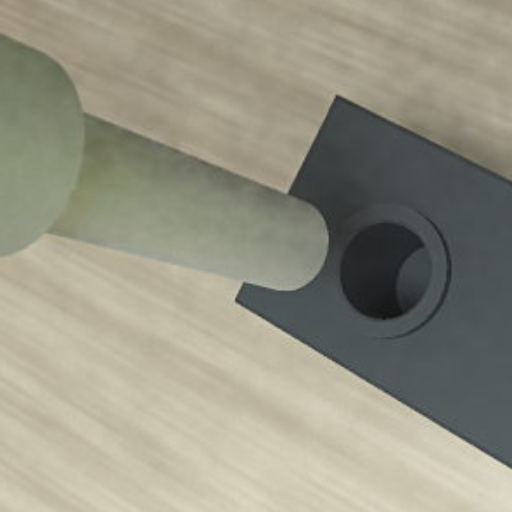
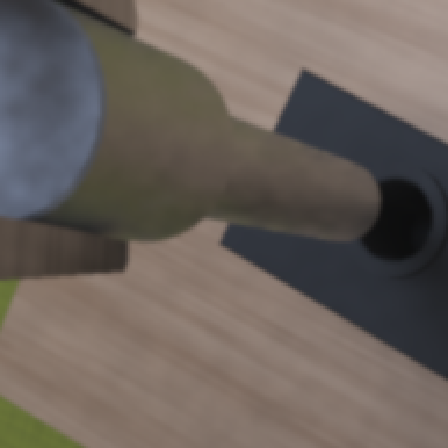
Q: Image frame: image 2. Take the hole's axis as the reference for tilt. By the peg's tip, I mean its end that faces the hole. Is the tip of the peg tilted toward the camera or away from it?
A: away
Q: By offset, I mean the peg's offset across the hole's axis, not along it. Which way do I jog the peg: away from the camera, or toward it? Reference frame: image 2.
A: away
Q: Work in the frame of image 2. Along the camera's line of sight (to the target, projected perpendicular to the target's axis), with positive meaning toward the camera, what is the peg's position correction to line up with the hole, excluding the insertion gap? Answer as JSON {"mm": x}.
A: {"mm": -5}
